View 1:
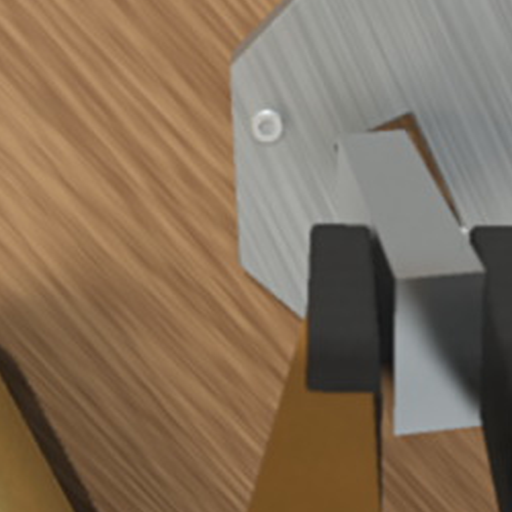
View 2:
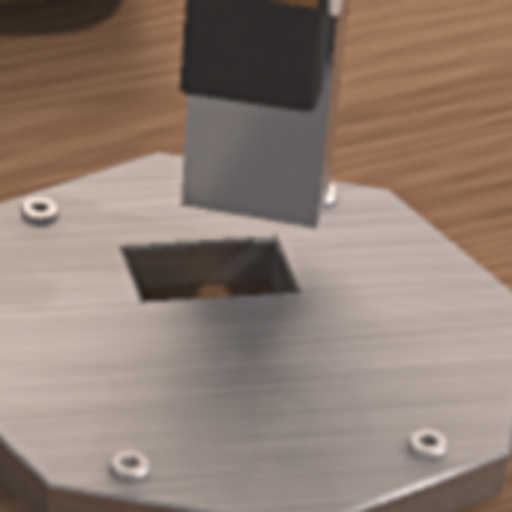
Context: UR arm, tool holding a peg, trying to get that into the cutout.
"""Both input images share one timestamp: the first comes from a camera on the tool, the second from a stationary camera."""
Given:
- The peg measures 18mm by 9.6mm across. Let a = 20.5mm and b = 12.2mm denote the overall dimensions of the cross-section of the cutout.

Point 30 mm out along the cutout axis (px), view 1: (436, 311)
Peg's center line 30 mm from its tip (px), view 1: (428, 327)
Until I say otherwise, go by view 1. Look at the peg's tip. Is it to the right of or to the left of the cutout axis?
Left
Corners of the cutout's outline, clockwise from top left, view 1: (337, 146), (411, 113), (464, 229), (391, 261)
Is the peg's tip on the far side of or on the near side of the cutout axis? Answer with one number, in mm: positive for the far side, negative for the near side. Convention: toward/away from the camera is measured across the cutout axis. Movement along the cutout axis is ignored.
-5.4
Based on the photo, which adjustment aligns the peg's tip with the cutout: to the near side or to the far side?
Far side
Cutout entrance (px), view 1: (401, 188)
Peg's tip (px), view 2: (255, 194)
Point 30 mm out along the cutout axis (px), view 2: (230, 72)
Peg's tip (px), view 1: (370, 192)
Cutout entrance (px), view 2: (209, 269)
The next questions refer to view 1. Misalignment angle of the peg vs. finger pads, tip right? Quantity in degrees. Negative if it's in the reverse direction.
-10
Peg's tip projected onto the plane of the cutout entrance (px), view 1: (364, 163)
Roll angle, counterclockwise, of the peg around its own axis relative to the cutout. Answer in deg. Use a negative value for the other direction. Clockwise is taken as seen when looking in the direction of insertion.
-24
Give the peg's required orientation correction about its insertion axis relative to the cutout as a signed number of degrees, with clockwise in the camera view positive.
-24°
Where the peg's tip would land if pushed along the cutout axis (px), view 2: (249, 250)
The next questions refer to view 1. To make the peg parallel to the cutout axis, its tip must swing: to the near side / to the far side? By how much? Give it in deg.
Far side, 2°
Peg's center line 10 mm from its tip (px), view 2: (260, 133)
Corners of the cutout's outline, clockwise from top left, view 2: (122, 247), (275, 237), (297, 291), (142, 301)
